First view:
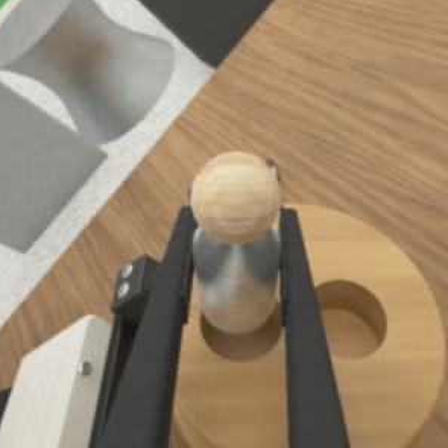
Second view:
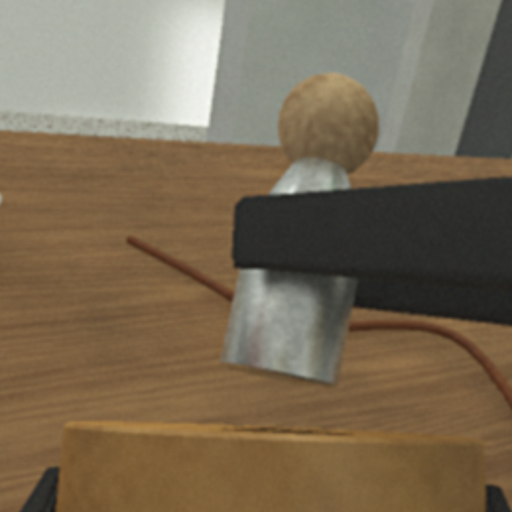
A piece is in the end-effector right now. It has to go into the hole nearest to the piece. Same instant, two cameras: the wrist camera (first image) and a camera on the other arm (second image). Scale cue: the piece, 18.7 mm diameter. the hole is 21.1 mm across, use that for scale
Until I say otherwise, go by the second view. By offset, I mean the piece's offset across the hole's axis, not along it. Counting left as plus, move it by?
-1 mm
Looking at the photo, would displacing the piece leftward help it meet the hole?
No
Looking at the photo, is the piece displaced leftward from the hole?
Yes
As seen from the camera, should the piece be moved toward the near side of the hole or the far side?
far
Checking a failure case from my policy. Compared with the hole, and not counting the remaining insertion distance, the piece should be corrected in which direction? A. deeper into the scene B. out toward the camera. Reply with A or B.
A
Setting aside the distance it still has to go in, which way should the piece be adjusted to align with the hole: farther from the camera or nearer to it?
Farther
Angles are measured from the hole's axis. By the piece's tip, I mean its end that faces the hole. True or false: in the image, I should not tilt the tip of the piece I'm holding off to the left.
True
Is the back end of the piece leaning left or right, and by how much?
Right, 8.8°
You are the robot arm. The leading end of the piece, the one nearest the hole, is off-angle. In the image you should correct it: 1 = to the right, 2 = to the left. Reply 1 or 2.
1
